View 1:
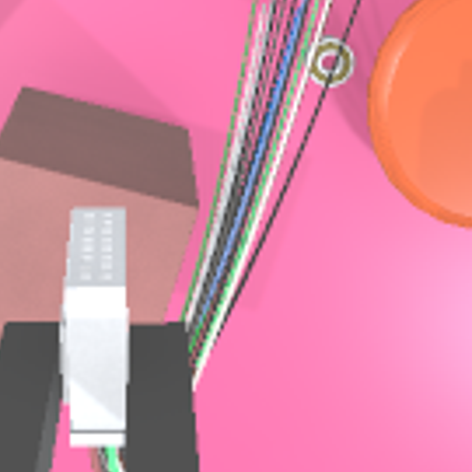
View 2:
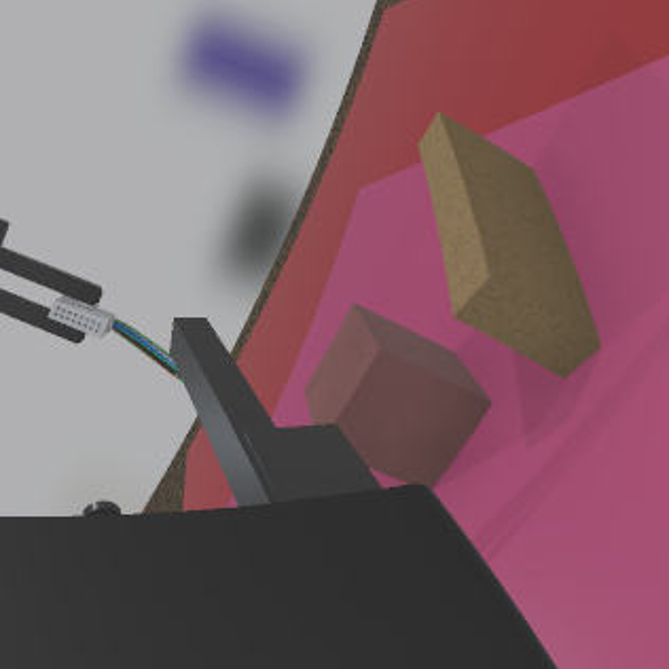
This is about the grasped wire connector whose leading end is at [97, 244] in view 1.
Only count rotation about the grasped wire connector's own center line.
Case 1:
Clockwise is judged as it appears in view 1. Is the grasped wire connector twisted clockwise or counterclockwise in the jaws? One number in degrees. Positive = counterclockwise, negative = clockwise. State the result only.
1
